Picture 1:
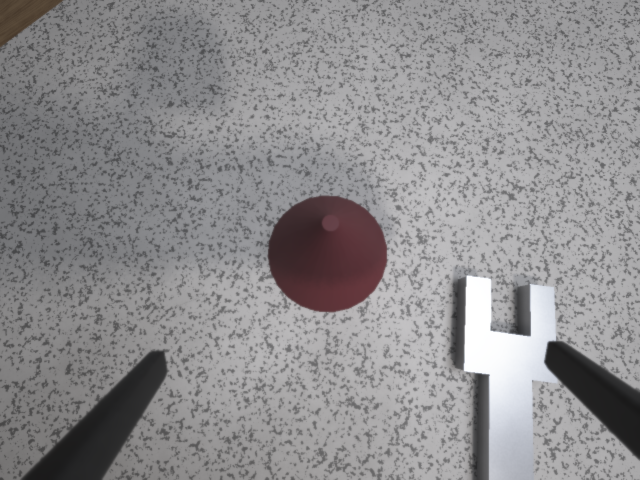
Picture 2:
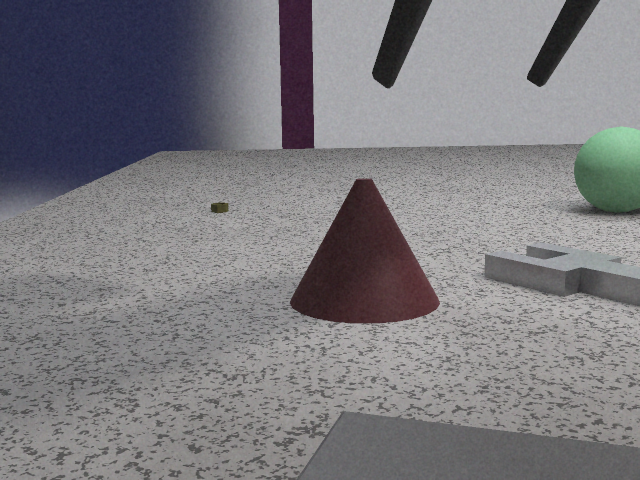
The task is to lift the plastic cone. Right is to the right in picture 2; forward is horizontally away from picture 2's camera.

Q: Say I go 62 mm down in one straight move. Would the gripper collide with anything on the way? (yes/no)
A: no
